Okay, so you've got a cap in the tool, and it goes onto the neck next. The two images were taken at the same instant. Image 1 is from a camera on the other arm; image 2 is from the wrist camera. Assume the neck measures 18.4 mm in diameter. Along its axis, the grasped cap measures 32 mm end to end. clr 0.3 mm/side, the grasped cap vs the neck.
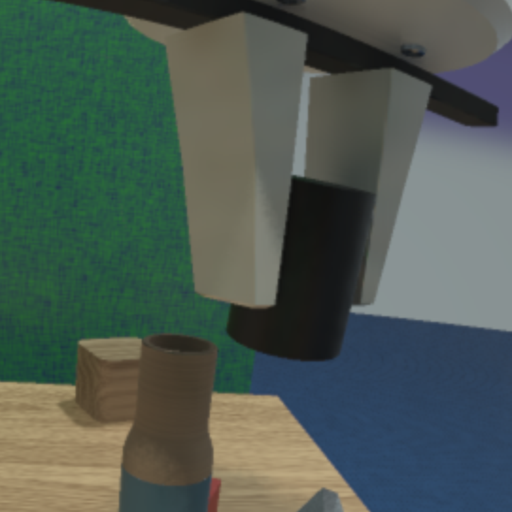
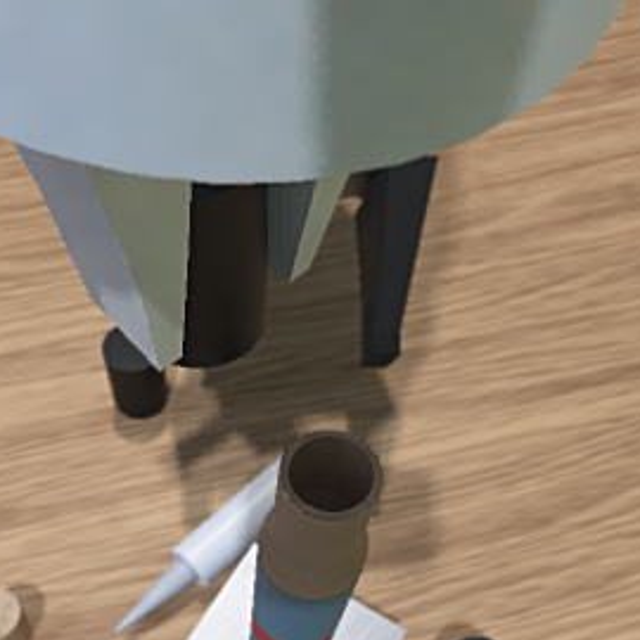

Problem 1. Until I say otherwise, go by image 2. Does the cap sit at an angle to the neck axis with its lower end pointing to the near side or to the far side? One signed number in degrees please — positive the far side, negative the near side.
-2.9
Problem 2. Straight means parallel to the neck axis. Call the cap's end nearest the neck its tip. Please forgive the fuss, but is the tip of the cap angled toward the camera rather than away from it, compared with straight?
Yes
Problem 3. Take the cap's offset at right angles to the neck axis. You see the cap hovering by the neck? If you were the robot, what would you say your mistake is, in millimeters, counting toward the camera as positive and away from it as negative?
-23.2 mm
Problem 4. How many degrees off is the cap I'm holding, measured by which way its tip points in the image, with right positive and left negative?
2.9°
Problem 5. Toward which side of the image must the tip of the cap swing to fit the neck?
Left
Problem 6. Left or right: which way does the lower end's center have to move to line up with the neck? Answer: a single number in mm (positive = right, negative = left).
24.6
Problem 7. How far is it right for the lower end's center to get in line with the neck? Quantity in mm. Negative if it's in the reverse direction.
24.6
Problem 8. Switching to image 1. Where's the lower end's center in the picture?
(283, 340)
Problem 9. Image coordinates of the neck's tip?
(180, 343)
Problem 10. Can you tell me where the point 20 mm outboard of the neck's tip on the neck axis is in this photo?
(189, 261)
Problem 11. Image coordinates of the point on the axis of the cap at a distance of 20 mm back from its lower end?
(303, 242)
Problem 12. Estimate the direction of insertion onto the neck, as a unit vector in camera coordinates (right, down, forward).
[-0.13, 0.94, 0.32]
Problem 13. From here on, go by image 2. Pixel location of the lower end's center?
(201, 318)
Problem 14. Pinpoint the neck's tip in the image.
(331, 473)
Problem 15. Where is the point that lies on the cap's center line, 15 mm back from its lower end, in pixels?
(194, 247)
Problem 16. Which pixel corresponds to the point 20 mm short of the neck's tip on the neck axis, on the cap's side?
(348, 405)
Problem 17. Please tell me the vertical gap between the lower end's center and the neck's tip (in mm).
10.1
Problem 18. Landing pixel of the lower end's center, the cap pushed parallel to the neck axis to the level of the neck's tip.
(203, 355)
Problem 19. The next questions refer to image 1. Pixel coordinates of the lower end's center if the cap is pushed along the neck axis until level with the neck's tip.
(275, 388)
